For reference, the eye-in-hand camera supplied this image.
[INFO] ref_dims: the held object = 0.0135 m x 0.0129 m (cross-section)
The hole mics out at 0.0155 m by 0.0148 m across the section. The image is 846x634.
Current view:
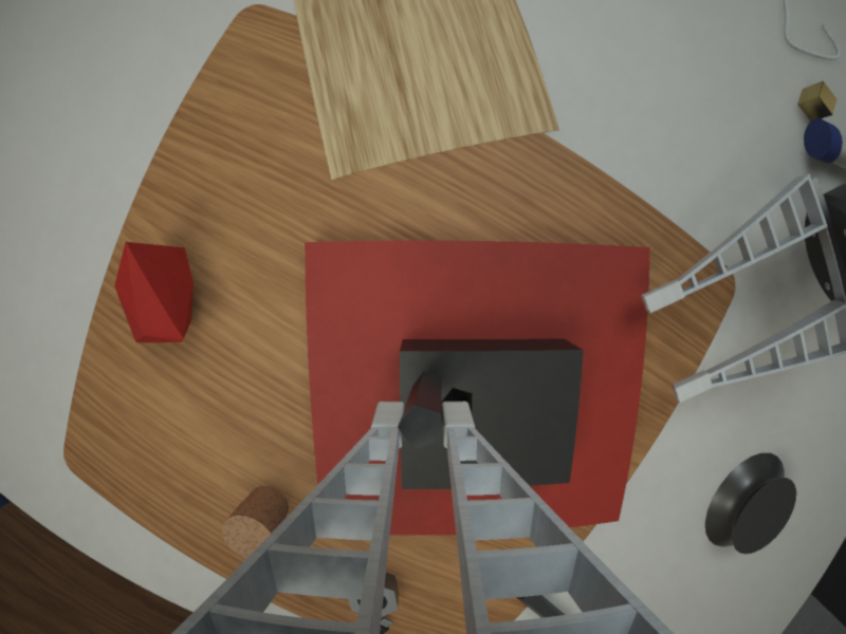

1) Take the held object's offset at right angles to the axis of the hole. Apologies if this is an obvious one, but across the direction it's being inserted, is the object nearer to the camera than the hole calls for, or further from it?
nearer
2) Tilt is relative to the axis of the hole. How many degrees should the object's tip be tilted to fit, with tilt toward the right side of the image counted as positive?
-1.6°
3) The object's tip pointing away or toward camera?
away
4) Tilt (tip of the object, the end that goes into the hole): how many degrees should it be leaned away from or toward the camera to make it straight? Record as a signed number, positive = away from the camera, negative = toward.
-6.3°
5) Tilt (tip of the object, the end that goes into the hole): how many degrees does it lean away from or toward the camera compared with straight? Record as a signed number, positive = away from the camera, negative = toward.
6.3°
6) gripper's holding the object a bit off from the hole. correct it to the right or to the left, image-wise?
to the right
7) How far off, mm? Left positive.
11.8 mm
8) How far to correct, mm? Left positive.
-11.8 mm
